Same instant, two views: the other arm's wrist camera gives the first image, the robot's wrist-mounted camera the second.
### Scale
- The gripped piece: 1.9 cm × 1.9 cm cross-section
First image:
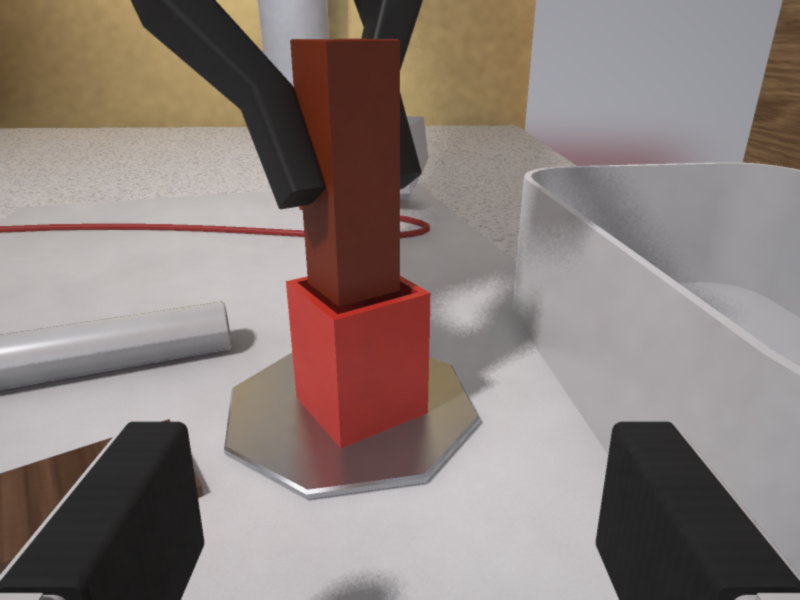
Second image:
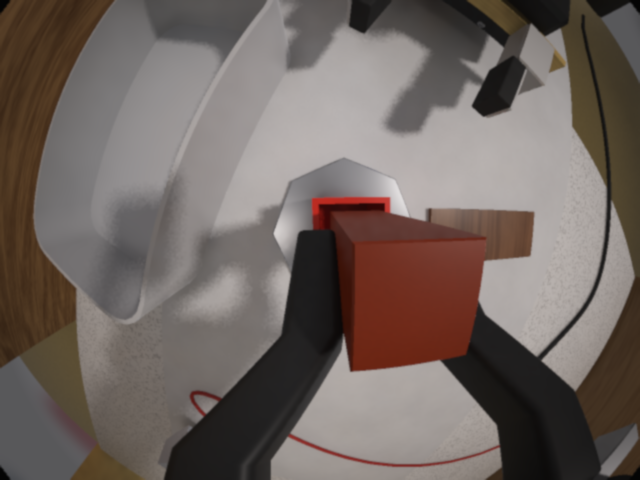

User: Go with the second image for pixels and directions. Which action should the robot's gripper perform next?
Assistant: It's lined up and straight, so push it straight in.
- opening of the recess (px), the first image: (356, 287)
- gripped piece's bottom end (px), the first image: (353, 287)
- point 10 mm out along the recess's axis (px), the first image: (355, 253)
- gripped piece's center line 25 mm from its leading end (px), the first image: (350, 200)
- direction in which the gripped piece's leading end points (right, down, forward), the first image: [0.00, 0.91, 0.42]
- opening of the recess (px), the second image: (352, 236)
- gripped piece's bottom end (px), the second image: (355, 235)
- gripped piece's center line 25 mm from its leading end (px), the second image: (368, 249)
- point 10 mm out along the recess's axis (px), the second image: (356, 241)
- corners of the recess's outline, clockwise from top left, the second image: (318, 204), (384, 202), (384, 267), (320, 269)
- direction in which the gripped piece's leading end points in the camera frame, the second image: [0.00, -0.17, 0.99]
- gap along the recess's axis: 0.2 mm
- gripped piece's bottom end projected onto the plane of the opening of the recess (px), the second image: (355, 235)
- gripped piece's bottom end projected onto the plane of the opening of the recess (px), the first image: (353, 288)
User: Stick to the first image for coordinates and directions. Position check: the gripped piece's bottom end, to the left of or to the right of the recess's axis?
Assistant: left
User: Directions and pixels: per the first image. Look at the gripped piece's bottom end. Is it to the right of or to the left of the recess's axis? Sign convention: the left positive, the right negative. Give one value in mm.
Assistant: 0.9
